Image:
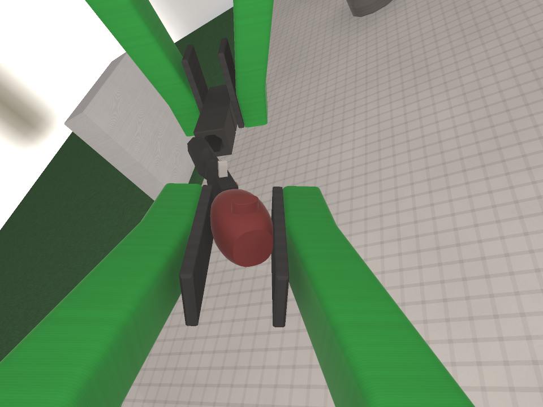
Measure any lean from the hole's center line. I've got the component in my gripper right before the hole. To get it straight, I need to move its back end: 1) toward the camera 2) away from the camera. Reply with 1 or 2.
2
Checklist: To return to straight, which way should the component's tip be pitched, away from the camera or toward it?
The tip should be pitched 16° toward the camera.
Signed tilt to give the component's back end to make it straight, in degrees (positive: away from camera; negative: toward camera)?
+16°
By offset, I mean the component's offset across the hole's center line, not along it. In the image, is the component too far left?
Yes
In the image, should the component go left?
No
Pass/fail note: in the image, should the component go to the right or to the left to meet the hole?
To the right
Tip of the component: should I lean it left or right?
Right.
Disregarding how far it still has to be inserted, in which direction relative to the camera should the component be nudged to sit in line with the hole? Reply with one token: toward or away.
away
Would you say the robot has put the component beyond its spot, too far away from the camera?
No
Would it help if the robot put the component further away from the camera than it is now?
Yes
